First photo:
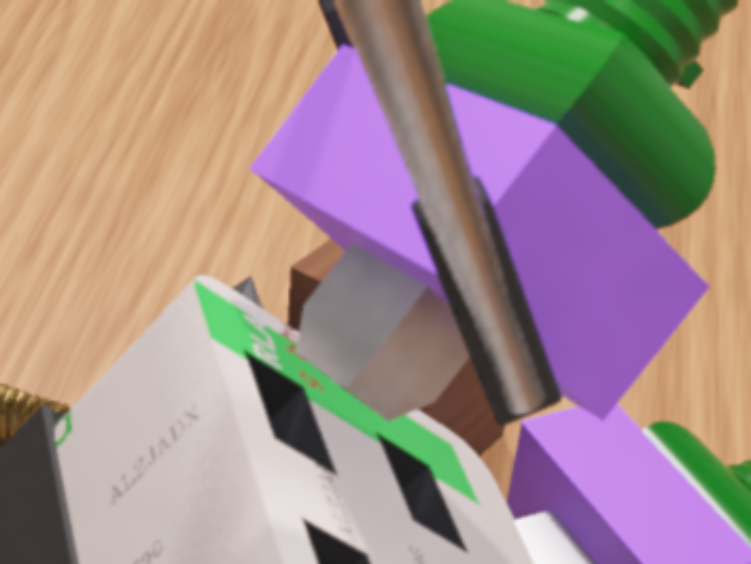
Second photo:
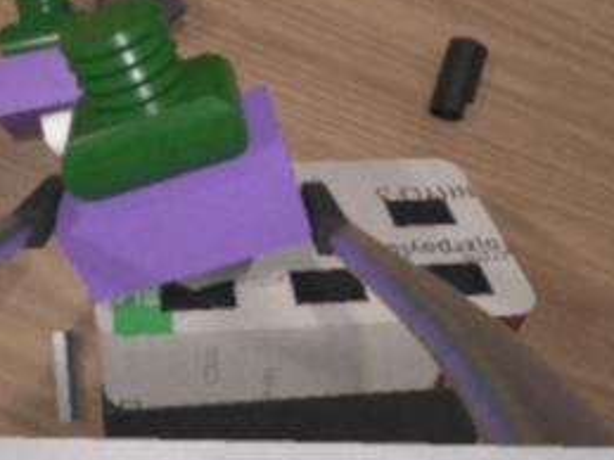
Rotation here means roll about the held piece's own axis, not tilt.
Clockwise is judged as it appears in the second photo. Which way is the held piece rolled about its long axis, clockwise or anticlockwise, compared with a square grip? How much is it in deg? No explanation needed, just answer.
anticlockwise, 5 deg
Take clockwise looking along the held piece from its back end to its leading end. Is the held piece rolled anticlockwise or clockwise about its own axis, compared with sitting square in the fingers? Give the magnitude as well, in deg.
anticlockwise, 5 deg
